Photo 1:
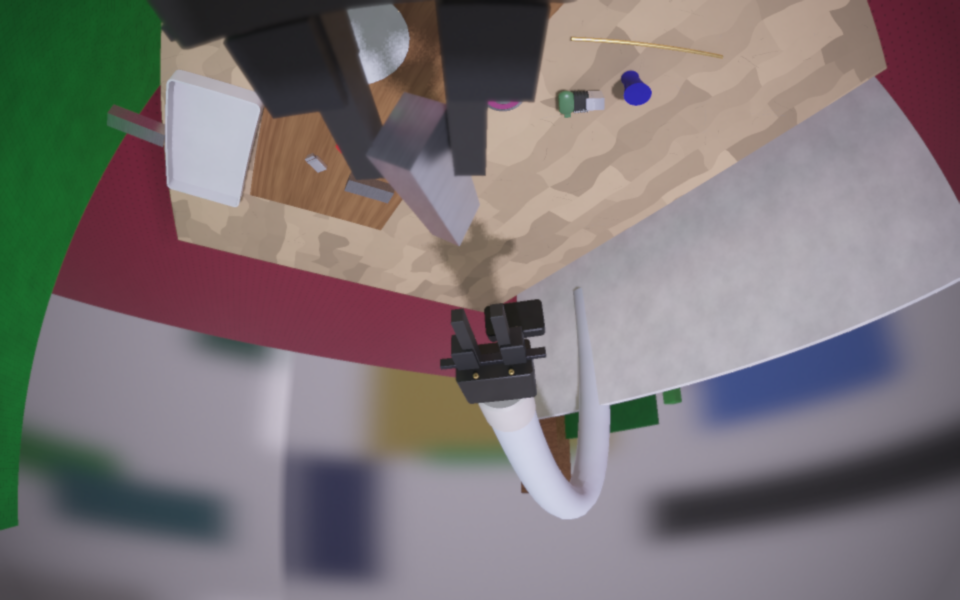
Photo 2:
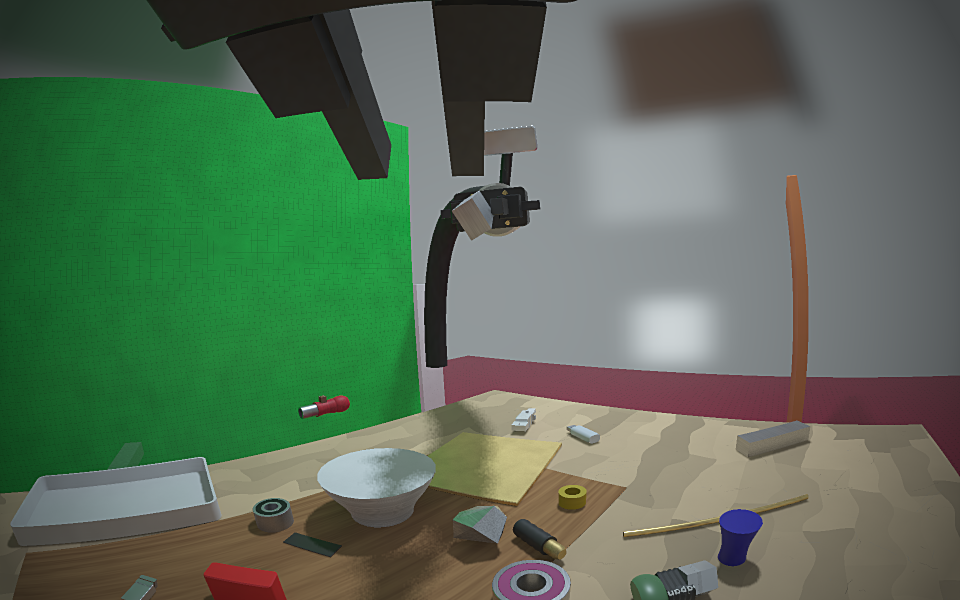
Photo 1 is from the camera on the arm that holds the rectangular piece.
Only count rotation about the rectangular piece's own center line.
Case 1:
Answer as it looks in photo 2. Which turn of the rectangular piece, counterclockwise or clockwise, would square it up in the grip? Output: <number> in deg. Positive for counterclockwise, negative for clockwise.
-26
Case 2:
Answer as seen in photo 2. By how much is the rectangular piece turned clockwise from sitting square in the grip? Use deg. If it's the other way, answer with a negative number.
-26
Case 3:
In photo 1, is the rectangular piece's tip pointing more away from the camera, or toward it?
Away
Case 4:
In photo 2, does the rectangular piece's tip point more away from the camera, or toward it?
Toward
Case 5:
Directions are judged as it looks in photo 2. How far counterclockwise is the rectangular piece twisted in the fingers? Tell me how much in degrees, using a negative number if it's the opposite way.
26
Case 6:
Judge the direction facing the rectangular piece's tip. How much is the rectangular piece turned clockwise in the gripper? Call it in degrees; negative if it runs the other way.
-26
